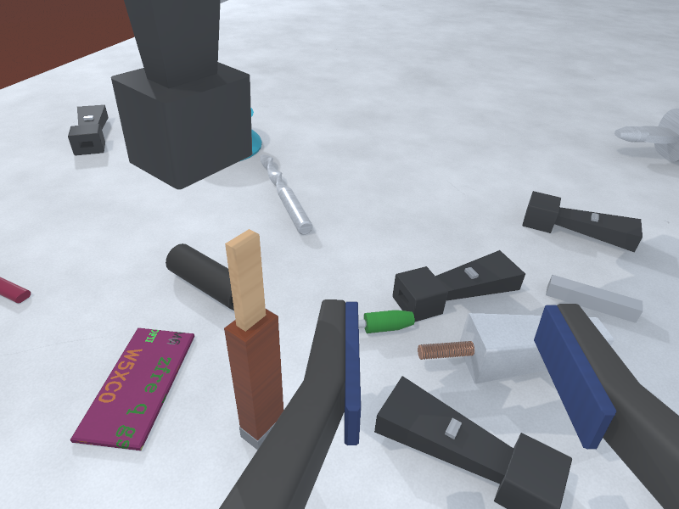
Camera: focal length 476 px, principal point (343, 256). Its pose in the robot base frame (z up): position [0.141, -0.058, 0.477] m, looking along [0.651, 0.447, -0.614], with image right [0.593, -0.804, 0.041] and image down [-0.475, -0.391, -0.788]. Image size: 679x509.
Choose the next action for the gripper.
Swing the held cover's upper end 2 degrees to the left and 3 degrees further from the camera, pivoting on its leading end. Move the held cover 8.0 mm to the right and 6.8 mm further from the camera. Then push it straight on.
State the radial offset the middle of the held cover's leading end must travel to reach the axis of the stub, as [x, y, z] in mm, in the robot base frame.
[10.5, 0.4, 0.0]
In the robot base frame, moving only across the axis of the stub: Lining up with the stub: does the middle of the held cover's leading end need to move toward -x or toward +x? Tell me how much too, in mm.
10.5 mm +x
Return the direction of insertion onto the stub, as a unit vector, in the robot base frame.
[0.00, 0.00, -1.00]
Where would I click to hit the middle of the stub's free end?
(242, 238)
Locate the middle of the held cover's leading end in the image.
(193, 158)
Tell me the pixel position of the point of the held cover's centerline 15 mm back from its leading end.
(184, 82)
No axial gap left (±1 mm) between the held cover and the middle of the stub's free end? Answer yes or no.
no
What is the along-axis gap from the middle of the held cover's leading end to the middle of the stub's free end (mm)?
25.4
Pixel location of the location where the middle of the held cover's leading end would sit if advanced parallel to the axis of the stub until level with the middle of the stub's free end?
(210, 260)
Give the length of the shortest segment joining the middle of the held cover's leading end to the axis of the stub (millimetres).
10.5
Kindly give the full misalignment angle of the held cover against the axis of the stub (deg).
4
